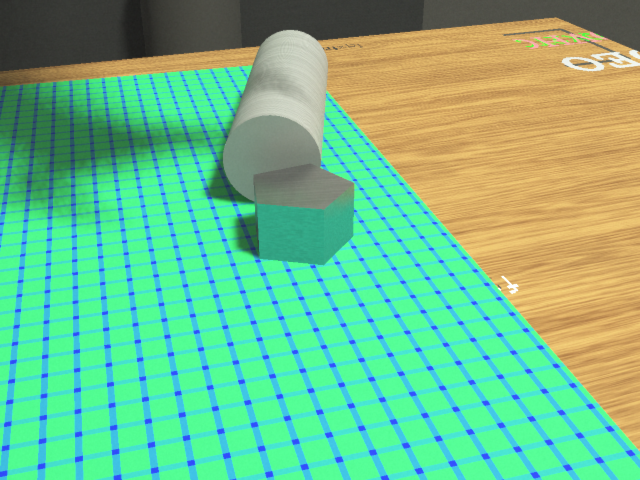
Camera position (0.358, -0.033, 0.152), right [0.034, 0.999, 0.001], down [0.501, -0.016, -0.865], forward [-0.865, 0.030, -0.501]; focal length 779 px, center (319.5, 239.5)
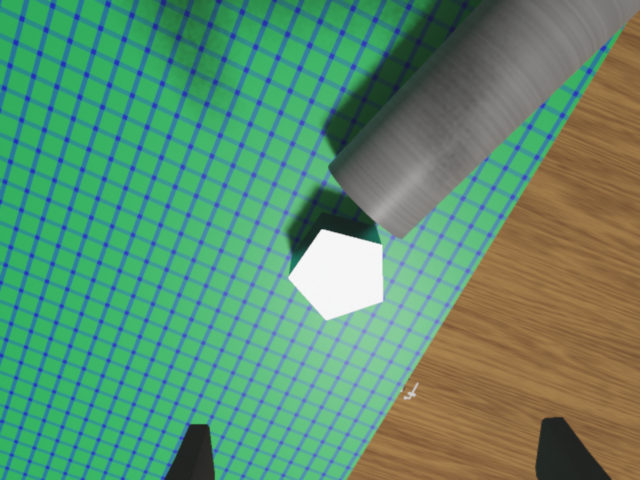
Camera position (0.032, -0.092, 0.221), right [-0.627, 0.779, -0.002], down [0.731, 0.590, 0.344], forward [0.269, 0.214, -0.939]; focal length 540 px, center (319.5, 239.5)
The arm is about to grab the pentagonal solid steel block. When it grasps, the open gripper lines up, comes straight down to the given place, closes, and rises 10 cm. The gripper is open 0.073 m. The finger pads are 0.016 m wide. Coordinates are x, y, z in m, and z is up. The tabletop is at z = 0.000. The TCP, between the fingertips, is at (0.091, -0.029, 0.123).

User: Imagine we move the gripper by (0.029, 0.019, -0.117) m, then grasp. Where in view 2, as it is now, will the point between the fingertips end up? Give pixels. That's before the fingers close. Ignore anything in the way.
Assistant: (338, 326)

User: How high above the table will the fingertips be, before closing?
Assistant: 0.006 m

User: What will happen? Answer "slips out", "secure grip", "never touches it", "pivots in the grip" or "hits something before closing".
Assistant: never touches it

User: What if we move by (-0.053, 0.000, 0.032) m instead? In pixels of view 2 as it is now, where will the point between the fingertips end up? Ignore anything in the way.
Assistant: (639, 371)

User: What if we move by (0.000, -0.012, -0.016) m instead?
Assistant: (330, 375)
